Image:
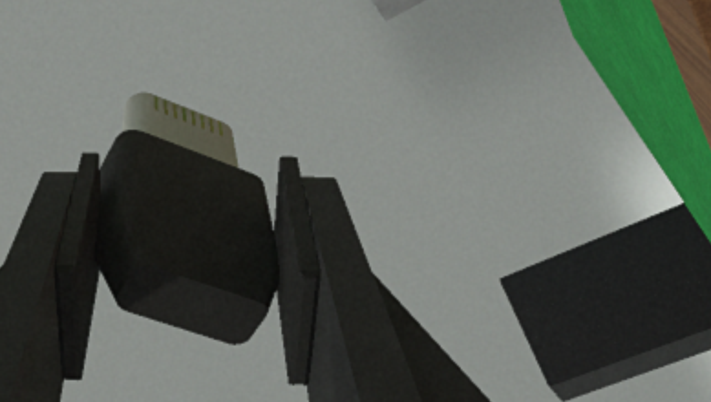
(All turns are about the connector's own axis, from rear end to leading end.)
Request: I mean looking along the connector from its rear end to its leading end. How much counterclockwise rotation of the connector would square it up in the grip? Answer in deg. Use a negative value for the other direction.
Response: 26

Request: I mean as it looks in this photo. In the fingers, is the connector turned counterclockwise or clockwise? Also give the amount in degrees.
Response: 26 degrees clockwise

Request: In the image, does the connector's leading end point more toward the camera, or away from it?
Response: away
